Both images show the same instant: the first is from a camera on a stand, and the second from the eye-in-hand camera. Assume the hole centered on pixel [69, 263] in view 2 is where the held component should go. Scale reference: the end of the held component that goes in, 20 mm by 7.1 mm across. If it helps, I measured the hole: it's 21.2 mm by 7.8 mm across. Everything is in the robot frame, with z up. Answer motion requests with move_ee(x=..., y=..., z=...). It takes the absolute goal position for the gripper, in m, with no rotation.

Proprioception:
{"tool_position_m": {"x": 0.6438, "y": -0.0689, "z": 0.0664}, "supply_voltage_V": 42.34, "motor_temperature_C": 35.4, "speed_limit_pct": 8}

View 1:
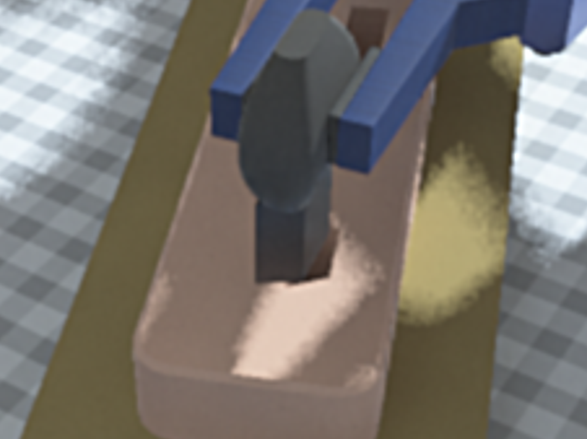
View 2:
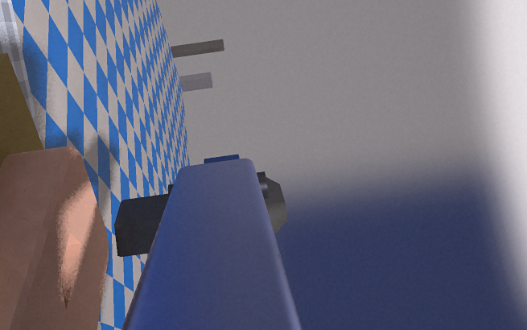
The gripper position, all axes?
{"x": 0.6438, "y": -0.0689, "z": 0.0664}

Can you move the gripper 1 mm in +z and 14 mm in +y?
move_ee(x=0.6438, y=-0.0549, z=0.0674)

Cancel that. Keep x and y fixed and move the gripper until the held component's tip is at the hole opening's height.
move_ee(x=0.6438, y=-0.0689, z=0.0557)
